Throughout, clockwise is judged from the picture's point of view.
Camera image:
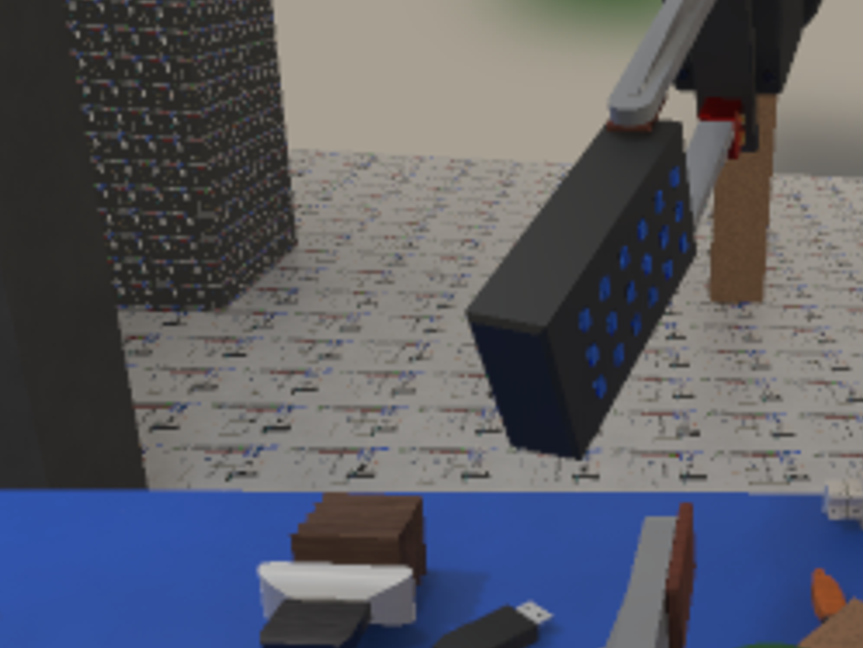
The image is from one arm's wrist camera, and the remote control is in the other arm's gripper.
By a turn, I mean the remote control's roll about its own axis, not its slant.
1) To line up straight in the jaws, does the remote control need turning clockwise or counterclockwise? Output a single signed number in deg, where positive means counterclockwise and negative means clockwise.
1
